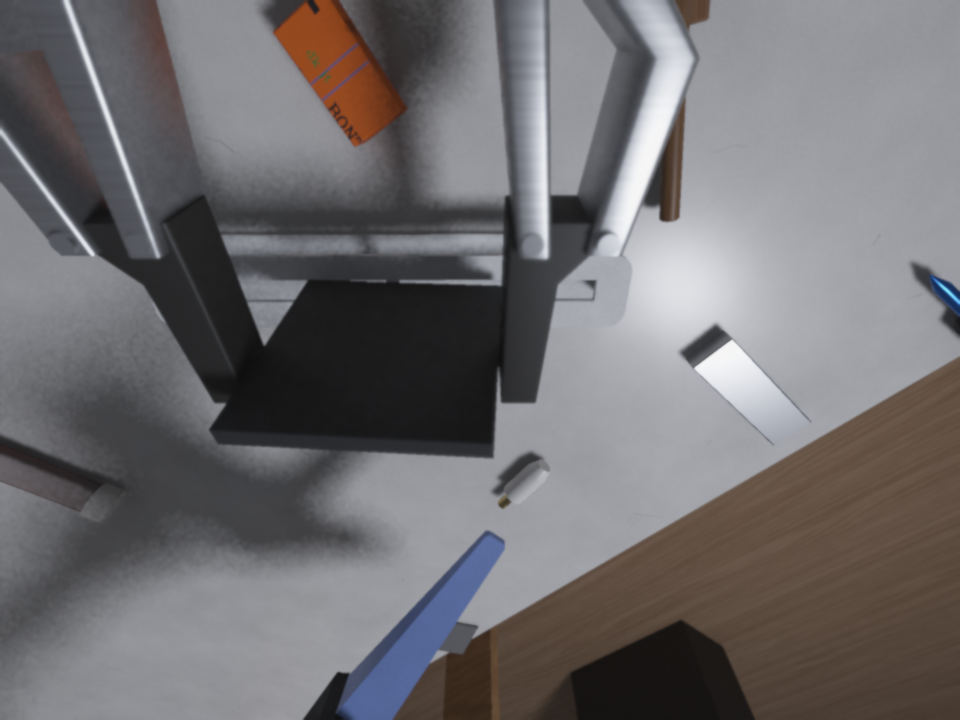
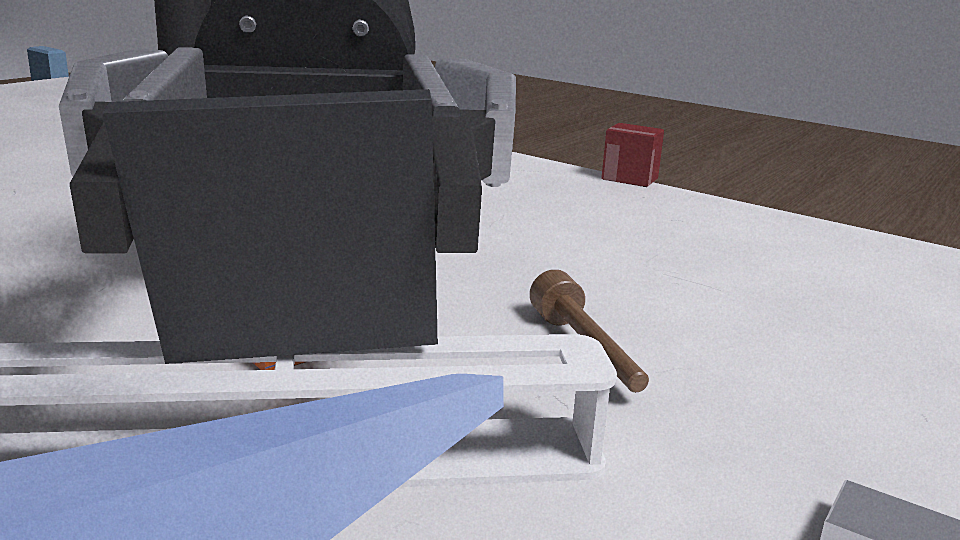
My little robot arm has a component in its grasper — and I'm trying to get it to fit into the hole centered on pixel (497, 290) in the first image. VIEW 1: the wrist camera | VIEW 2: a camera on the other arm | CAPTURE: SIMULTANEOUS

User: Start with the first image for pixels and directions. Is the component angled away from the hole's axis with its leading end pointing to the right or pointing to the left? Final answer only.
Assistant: right
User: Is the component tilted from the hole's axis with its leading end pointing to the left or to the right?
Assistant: right
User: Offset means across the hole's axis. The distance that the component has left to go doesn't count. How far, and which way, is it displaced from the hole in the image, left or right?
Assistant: 31.8 mm left
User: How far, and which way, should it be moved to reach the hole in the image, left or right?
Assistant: 31.8 mm right
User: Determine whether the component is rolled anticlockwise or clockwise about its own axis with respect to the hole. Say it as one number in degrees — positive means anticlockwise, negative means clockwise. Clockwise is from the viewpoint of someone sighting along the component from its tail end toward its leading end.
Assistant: 0
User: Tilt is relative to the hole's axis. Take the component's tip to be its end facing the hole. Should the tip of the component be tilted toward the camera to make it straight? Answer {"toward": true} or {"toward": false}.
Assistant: {"toward": false}
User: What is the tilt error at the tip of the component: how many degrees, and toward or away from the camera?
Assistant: 12° toward the camera
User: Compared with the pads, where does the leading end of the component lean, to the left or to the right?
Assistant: right
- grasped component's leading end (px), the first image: (405,289)
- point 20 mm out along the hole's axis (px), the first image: (499,315)
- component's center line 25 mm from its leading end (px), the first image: (389,334)
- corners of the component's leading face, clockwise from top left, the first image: (308,279), (502,285), (501,298), (312,292)
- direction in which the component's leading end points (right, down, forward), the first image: [0.07, -0.67, 0.74]
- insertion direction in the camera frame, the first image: [0.00, -0.52, 0.86]
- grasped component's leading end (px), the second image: (304,347)
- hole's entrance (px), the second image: (431,358)
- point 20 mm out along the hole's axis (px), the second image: (433,287)
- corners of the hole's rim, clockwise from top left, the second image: (294,354), (559,349), (566,363), (292,369)
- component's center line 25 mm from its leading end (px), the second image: (293,264)
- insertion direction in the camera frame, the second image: [-0.05, 0.93, 0.37]
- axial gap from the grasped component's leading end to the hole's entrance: 2.8 mm
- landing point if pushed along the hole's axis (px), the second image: (304,357)
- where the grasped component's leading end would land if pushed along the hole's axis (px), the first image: (406,285)
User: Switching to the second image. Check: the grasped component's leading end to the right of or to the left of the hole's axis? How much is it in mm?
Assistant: 32.0 mm left
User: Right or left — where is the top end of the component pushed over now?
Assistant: It is pushed over to the left.
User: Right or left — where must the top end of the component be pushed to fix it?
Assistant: It must be pushed to the right.
